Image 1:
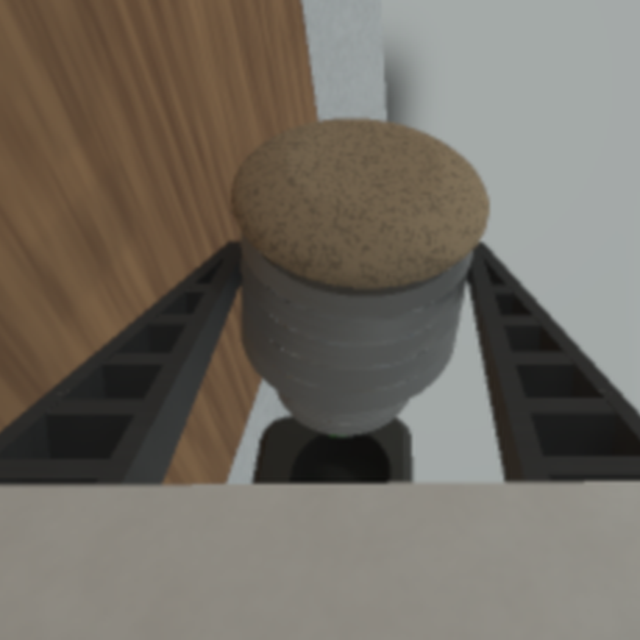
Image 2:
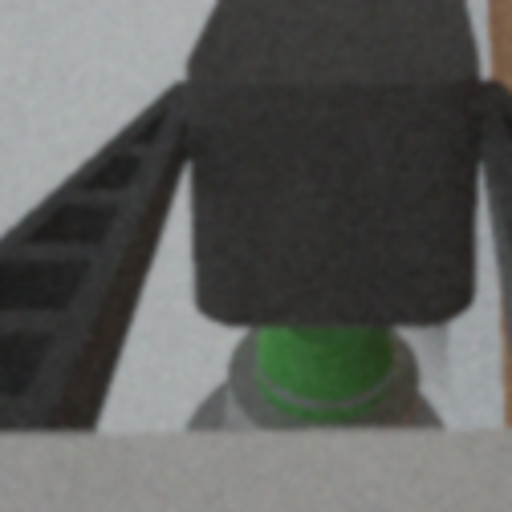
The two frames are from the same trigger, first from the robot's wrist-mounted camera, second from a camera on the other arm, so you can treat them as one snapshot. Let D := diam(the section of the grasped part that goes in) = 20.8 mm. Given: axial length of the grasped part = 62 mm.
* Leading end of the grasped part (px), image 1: [342, 405]
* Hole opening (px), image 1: [340, 474]
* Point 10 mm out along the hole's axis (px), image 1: [339, 445]
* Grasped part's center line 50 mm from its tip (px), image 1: [360, 217]
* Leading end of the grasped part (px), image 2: [330, 311]
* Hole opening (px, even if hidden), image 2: [328, 234]
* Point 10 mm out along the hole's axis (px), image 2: [329, 296]
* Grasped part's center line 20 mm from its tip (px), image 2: [320, 423]
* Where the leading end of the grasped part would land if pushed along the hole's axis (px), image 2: [329, 214]
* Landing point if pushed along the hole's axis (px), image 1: [343, 452]
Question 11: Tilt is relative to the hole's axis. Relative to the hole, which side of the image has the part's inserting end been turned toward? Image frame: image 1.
Left
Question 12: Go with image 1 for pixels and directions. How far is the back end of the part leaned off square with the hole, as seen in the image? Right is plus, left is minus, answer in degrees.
5°
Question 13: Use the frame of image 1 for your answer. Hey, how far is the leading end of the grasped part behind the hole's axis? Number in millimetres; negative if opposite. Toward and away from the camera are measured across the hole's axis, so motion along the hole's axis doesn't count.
5
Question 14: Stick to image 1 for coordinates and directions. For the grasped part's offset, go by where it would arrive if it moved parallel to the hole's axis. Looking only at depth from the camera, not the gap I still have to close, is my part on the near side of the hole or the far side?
It's on the far side.
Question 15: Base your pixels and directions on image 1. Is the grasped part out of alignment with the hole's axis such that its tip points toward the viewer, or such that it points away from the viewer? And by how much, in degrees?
Toward, 1°
